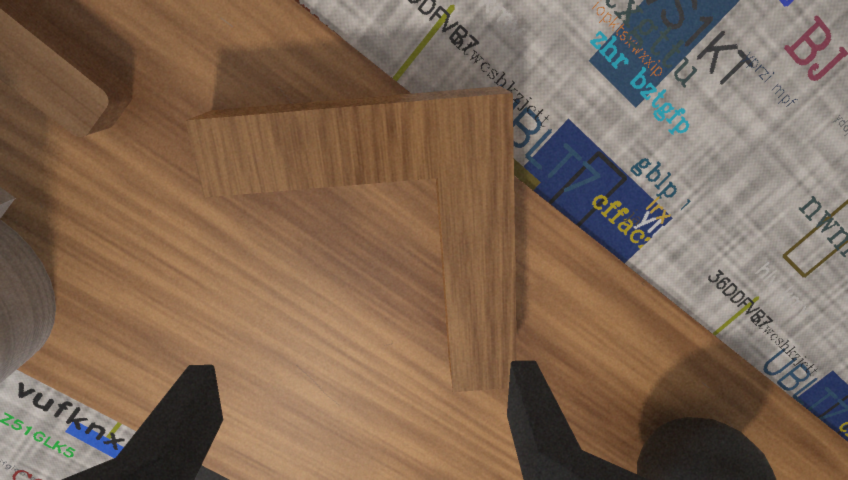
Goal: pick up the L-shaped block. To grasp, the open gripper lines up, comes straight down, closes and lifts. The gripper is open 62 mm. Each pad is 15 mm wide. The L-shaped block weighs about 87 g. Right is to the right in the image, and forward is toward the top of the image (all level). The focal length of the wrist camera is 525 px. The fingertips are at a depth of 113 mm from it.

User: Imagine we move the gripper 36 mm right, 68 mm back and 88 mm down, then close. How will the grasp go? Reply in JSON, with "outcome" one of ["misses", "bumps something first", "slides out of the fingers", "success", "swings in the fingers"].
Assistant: {"outcome": "misses"}

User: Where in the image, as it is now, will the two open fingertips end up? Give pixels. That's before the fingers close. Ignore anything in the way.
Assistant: (401, 392) and (548, 390)

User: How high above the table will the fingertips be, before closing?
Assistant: 28 mm
